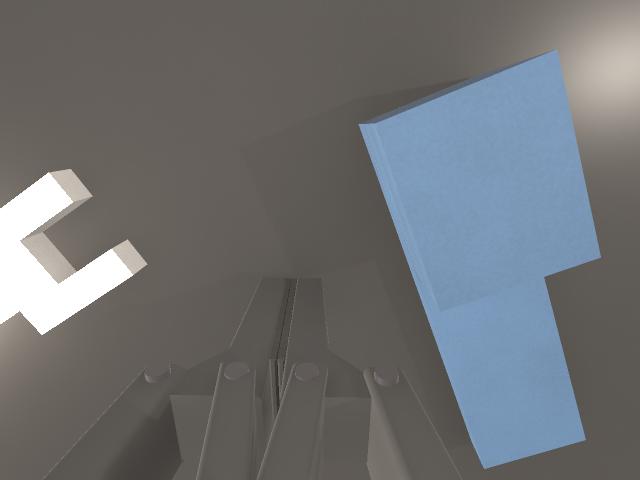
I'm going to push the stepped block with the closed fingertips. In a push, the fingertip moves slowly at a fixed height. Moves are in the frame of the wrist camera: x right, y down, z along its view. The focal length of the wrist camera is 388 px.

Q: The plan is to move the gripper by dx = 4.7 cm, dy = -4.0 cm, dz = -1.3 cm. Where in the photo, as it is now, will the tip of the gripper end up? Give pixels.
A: (462, 161)

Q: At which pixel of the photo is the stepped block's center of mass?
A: (474, 249)

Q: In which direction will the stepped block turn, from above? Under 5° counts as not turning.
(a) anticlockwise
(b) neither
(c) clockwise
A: c
